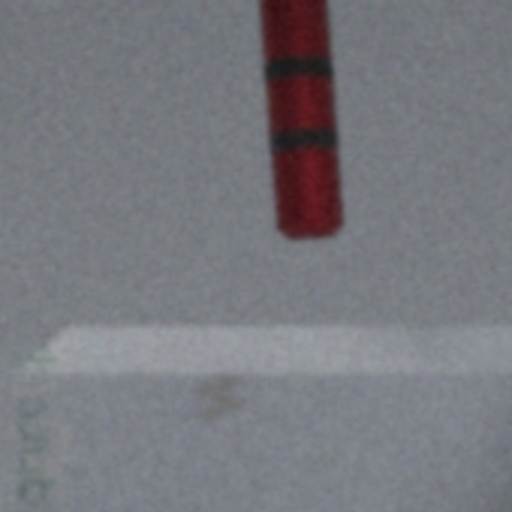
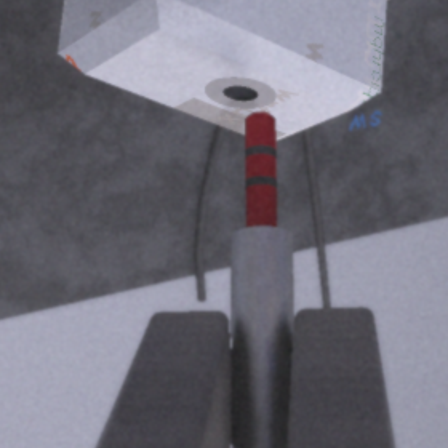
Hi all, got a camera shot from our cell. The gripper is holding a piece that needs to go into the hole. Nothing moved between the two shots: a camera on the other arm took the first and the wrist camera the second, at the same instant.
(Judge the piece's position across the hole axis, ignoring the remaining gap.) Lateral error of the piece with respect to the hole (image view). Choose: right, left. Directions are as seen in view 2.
Right
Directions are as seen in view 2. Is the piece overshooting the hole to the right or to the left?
right
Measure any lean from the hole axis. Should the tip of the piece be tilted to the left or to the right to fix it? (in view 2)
The tip should be tilted to the right.
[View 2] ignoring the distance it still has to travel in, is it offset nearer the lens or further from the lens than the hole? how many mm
nearer the lens, 5 mm
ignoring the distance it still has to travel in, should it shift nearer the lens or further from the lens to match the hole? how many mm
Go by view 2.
further from the lens, 5 mm
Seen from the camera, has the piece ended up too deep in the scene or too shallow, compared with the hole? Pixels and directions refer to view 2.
Too shallow
